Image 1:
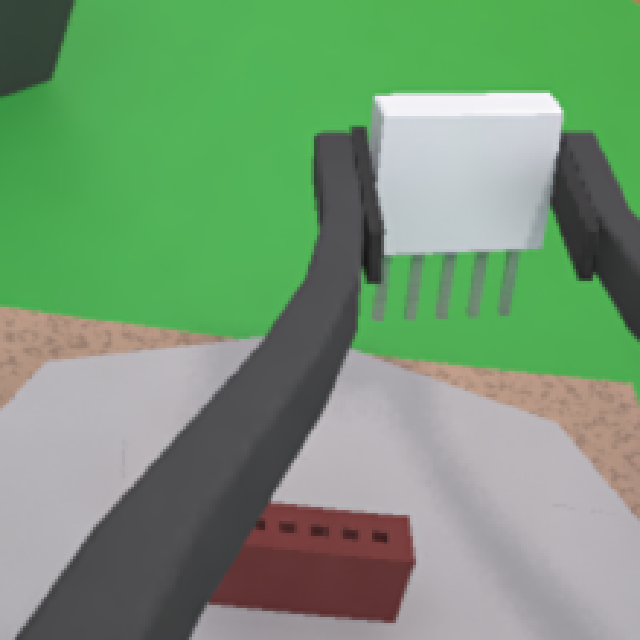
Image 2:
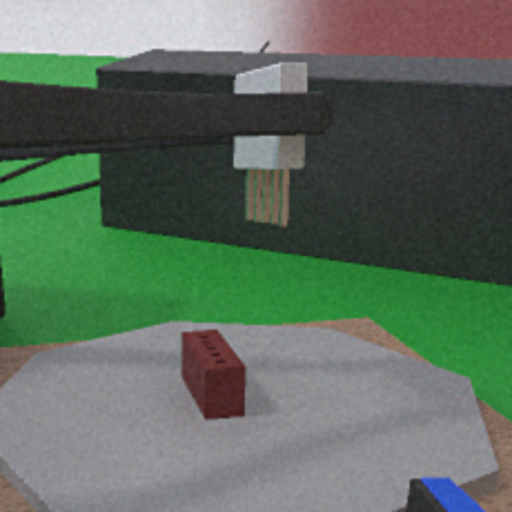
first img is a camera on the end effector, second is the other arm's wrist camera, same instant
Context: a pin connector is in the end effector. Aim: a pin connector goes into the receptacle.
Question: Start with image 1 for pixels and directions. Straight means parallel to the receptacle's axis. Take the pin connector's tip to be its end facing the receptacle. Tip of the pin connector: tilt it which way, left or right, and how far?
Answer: 7° to the left
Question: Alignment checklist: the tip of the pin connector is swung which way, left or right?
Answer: right
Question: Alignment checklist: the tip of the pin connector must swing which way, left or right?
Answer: left
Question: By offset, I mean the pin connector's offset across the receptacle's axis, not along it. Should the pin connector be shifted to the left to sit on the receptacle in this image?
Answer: Yes
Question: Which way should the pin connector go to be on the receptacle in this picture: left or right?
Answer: left
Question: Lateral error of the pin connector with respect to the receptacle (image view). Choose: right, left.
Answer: Right
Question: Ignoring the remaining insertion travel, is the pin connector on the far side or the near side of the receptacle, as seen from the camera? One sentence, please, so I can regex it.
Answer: It is on the far side.
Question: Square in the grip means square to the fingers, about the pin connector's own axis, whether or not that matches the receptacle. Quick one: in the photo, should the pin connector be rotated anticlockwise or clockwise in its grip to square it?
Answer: It should be rotated clockwise in its grip.
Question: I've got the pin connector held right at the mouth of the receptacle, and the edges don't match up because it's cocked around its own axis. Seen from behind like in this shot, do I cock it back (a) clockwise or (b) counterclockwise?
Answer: a
